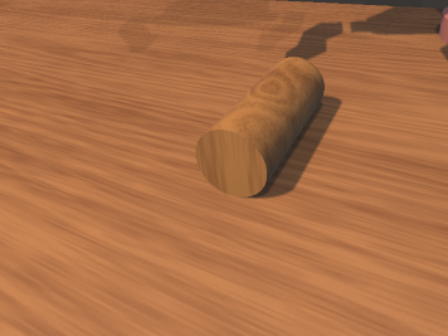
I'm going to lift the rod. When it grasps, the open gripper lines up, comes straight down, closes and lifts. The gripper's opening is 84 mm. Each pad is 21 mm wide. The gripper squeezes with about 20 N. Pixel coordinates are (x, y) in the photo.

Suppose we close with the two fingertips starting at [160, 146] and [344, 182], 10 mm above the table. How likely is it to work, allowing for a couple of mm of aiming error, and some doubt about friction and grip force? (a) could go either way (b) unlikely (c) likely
c
